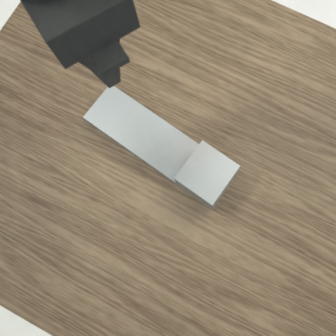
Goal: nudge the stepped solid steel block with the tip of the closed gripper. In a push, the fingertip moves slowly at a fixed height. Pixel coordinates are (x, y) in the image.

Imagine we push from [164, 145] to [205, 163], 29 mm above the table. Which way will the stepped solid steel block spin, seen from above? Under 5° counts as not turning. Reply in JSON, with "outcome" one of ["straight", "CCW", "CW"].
{"outcome": "straight"}
